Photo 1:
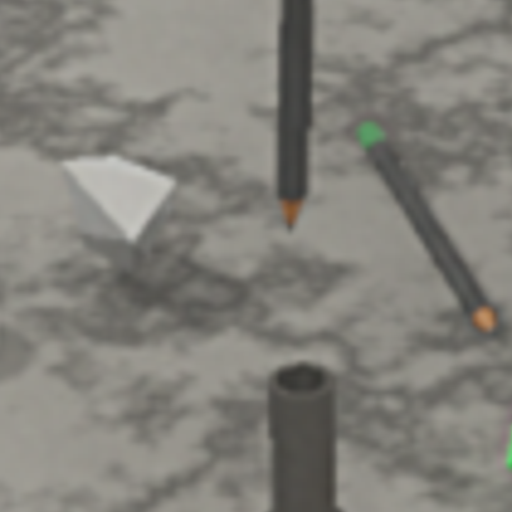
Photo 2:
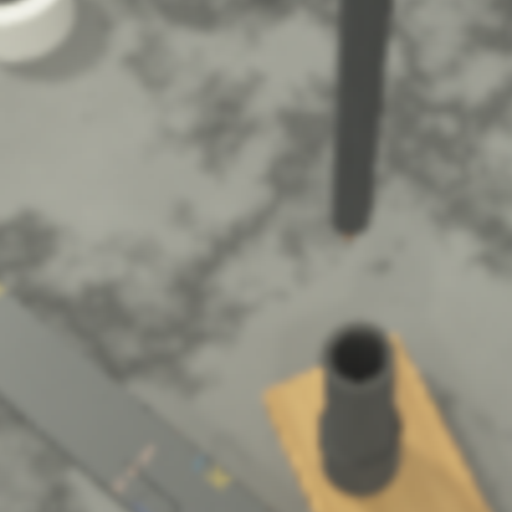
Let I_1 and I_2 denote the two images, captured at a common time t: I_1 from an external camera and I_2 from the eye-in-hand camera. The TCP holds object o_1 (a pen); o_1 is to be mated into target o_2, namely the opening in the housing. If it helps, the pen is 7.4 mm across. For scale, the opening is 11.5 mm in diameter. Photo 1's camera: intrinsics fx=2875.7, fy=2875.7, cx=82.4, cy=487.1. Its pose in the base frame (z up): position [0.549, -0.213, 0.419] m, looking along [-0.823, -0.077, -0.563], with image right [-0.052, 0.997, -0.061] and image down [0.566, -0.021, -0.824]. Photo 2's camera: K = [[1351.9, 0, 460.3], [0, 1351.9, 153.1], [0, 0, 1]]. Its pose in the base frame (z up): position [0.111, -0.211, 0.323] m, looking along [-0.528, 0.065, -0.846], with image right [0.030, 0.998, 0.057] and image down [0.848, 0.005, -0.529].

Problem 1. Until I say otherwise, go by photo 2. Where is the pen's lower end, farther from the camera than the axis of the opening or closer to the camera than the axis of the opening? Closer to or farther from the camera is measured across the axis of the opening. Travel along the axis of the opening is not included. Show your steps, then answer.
Photo 2: leading end at (348, 241), opening at (359, 356)
Photo 1: leading end at (290, 230), opening at (301, 379)
Let g be the gap along the axis, d the offset away from photo 2's camera, and s the offset to the right in photo 2
s ≈ -1.5 mm
In photo 2 it looks 20.4 mm out along the axis: 0.4 g + 0.92 d + 0.01 s = 20.4
In photo 1 it looks 32.8 mm out along the axis: 0.84 g + 0.53 d + 0.02 s = 32.8
Solving: g = 34.6 mm, d = 7.2 mm
Answer: farther

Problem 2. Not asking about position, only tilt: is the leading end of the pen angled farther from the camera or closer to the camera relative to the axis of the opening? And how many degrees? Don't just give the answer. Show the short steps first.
If it were straight, the pen would be seen about 28° from end-on
It's seen about 26° from end-on
Its top leans 28 - 26 = 2° closer to the camera, so its leading end points farther from the camera
Answer: farther, 2°

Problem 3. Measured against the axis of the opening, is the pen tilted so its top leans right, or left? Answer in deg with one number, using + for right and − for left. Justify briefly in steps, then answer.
Leading end at (348, 241)
50 mm back along its center line: (359, 92)
If it were straight, that would be at (344, 81)
The difference has a component of 15.0 px right
At about 6.78 px/mm, that's 15.0 / 6.78 = 2.2 mm
Its top leans asin(2.2 / 50) = 3° that way, so its leading end points left
Answer: 3

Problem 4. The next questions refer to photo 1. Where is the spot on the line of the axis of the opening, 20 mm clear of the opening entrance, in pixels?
(299, 302)

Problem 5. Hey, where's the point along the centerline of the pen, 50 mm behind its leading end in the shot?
(296, 25)

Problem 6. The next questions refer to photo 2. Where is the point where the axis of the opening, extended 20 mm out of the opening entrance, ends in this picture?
(358, 312)

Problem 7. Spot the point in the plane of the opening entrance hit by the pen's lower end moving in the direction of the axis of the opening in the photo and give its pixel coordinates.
(350, 322)

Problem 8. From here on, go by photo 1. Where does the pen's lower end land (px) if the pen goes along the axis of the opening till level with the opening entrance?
(293, 362)

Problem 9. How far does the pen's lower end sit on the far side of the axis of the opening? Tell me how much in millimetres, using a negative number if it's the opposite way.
7.3
